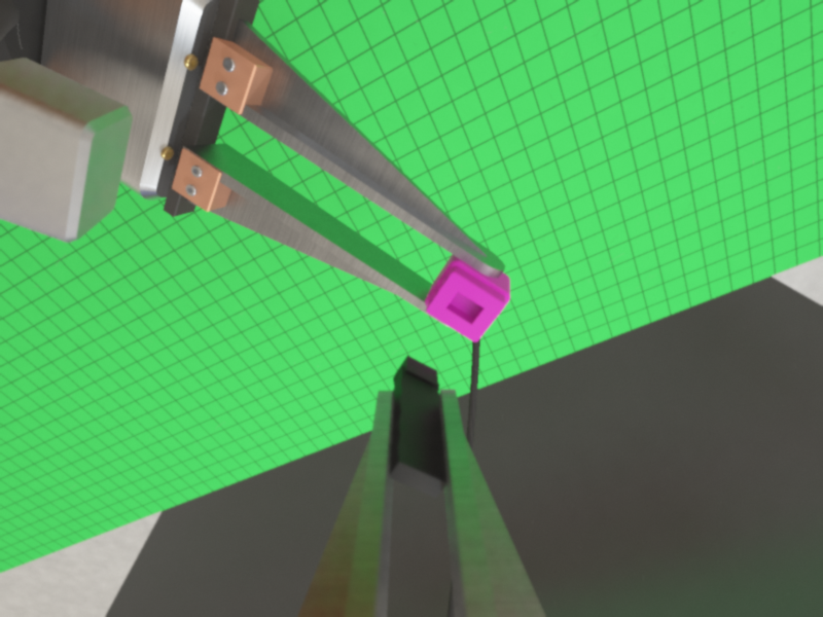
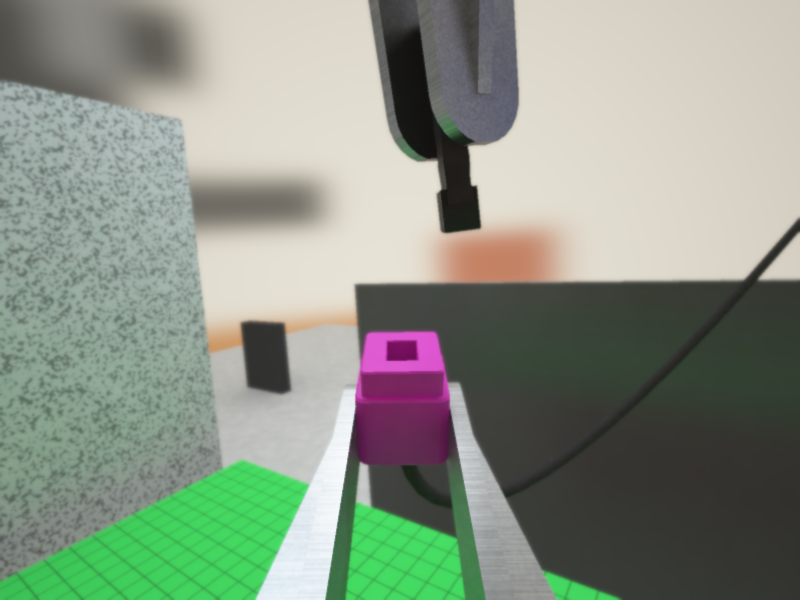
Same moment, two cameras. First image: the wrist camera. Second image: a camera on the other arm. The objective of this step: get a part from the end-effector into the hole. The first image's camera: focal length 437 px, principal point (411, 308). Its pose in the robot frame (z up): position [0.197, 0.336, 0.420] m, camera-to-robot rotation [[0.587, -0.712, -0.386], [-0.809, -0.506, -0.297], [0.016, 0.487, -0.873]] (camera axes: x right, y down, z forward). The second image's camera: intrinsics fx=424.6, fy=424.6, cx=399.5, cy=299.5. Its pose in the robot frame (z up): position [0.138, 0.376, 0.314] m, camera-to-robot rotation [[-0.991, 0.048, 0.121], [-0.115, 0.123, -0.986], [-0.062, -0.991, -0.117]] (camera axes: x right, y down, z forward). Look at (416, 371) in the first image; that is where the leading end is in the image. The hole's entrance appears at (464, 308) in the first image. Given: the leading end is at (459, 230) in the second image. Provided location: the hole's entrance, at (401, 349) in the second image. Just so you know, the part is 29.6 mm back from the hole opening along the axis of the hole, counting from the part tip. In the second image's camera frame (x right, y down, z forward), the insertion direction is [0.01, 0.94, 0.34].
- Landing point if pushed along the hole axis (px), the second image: (455, 360)
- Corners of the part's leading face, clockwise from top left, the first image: (407, 355), (436, 369), (424, 386), (396, 372)
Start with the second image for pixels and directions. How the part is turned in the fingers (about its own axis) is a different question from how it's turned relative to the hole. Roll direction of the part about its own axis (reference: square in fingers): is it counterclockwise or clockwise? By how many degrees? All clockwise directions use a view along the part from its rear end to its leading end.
Clockwise, 31°
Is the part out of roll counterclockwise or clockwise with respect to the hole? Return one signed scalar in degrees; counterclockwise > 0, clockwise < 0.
0
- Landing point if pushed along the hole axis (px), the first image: (432, 325)
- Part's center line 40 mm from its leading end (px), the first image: (417, 473)
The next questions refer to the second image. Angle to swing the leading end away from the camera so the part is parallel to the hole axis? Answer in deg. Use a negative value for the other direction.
9
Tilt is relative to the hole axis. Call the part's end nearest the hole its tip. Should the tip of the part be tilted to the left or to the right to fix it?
The tip should be tilted to the left.
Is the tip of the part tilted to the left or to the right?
The tip is tilted to the right.
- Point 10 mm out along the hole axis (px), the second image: (401, 311)
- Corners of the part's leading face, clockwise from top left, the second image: (441, 232), (472, 228), (480, 229), (445, 233)
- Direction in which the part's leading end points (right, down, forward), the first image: [0.00, -0.41, 0.91]
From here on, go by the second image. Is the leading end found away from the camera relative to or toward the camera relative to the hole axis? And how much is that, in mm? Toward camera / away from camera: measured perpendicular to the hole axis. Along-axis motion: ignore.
Toward, 5 mm
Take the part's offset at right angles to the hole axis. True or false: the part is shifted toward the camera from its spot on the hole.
True
